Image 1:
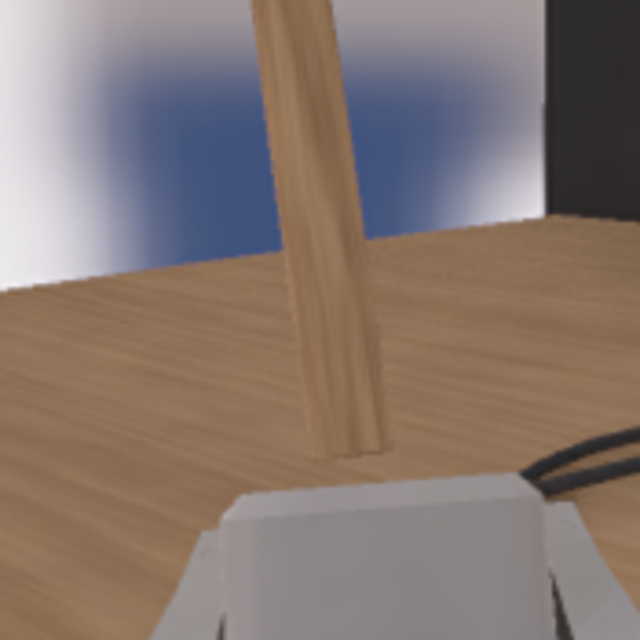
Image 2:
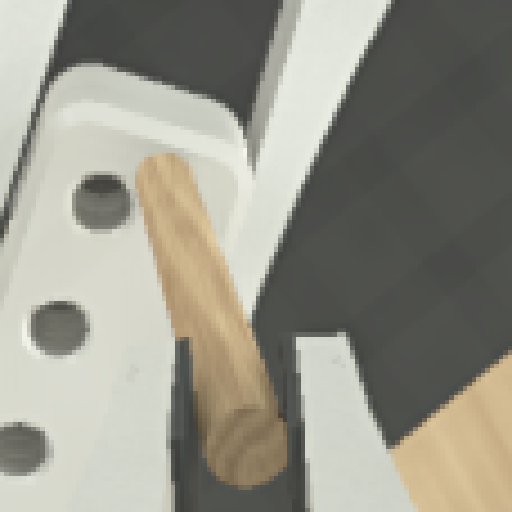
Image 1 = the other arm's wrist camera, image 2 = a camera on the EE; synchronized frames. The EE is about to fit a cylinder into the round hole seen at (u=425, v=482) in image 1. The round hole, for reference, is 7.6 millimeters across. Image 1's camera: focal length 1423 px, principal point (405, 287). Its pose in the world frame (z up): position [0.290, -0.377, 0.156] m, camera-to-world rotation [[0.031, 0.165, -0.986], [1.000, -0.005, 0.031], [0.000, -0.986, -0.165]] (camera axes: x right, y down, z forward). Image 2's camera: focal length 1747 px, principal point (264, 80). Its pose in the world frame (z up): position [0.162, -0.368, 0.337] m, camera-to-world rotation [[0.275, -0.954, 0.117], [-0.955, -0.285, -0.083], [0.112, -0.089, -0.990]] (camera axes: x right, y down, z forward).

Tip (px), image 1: (353, 455)
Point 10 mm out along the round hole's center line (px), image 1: (417, 372)
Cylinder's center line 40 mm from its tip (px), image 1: (292, 13)
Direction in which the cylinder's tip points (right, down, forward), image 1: [0.14, 0.98, -0.14]
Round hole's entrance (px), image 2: (101, 205)
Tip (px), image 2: (163, 180)
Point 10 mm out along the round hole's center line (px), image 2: (100, 231)
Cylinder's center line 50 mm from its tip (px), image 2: (212, 335)
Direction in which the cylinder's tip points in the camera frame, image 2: [-0.15, -0.24, 0.96]
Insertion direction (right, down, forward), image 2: [-0.08, -0.24, 0.97]
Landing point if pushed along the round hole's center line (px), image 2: (163, 173)
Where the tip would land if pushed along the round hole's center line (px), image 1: (355, 486)
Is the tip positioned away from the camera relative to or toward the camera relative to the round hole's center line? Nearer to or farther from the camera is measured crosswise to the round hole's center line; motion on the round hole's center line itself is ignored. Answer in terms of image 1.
Toward
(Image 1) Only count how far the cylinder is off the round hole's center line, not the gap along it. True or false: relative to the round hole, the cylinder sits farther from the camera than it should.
False
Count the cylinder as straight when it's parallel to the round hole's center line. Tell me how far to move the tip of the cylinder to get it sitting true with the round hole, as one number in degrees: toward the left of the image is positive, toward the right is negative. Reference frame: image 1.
4°
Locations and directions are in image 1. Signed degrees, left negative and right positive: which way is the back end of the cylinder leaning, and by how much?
-4°
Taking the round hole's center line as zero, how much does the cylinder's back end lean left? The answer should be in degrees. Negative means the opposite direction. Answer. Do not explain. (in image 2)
-4
